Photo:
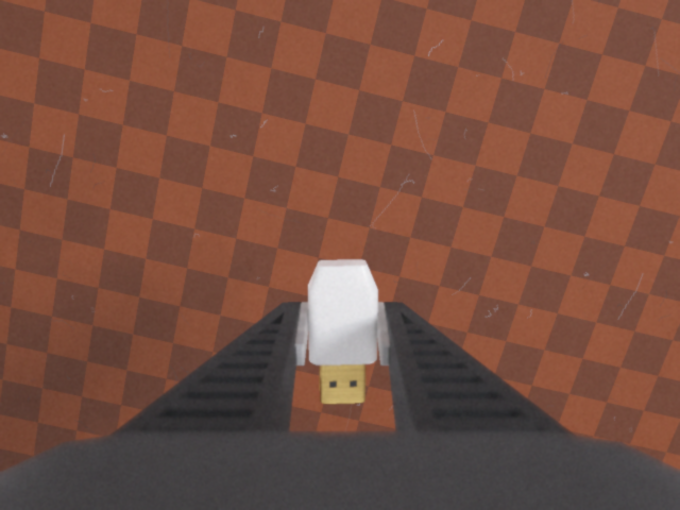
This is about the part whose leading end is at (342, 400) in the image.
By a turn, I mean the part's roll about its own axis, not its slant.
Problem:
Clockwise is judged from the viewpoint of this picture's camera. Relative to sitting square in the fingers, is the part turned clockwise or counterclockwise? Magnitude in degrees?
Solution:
counterclockwise, 4 degrees

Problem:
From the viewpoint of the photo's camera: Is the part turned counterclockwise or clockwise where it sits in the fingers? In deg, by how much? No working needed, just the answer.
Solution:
counterclockwise, 4 degrees
